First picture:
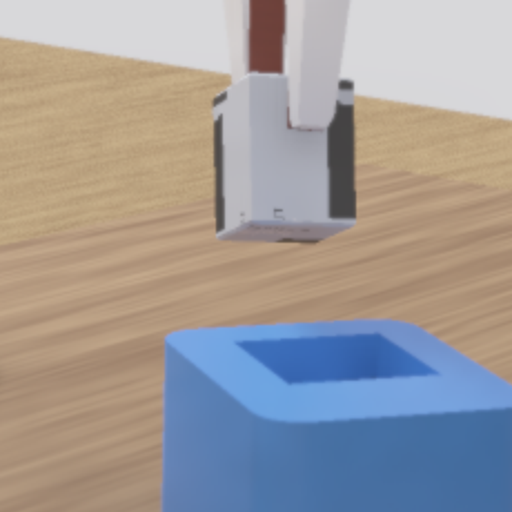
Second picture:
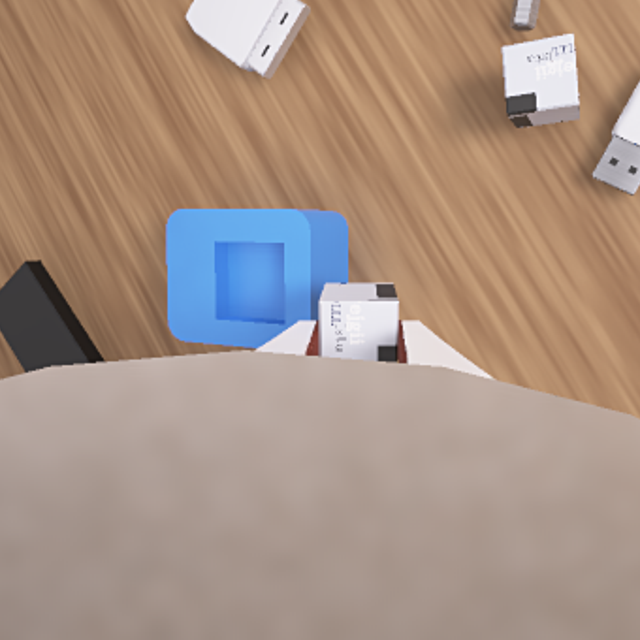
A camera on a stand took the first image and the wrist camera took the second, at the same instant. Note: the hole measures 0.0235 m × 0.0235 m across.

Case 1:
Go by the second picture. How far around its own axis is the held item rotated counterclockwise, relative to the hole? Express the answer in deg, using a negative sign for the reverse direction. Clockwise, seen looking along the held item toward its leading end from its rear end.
-1
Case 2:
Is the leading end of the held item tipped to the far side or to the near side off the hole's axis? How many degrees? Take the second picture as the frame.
19 degrees to the far side
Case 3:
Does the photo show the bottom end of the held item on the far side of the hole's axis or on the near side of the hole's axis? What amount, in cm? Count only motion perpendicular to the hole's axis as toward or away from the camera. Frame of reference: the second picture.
3.5 cm to the near side
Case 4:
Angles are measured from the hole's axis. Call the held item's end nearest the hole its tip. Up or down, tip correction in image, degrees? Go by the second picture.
Down 10°
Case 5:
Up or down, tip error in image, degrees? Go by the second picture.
Up 10°
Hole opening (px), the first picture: (335, 357)
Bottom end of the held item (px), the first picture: (285, 234)
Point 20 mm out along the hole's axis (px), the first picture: (343, 219)
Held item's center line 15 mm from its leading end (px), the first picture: (283, 137)
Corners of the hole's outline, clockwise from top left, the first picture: (232, 341), (378, 333), (442, 374), (288, 384)
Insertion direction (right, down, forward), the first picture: [-0.03, 0.89, 0.45]
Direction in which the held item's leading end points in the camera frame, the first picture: [0.02, 1.00, 0.09]
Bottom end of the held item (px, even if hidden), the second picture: (359, 316)
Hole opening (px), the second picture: (249, 282)
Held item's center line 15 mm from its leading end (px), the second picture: (359, 331)
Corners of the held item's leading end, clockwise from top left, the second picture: (327, 285), (391, 285), (390, 346), (328, 346)
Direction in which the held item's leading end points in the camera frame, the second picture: [-0.02, -0.14, 0.99]
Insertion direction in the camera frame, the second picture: [0.34, -0.07, 0.94]
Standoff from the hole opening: 0.9 cm
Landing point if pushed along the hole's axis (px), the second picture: (372, 311)
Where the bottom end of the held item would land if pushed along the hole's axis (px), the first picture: (282, 292)
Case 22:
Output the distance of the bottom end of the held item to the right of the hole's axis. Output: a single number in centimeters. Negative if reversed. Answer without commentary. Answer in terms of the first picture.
-0.9
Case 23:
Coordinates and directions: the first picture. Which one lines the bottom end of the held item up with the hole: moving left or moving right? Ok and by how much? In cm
0.9 cm right
